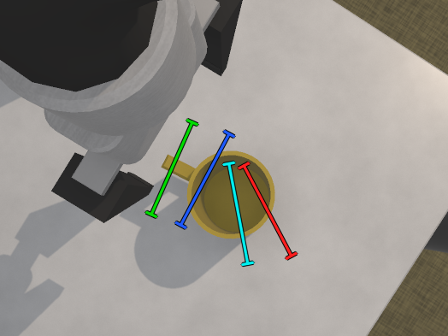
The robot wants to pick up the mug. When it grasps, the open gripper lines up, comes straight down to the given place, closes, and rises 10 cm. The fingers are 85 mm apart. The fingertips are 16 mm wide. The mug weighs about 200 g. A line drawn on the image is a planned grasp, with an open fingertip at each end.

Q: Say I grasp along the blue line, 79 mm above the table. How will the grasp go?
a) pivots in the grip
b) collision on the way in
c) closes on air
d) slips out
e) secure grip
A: e
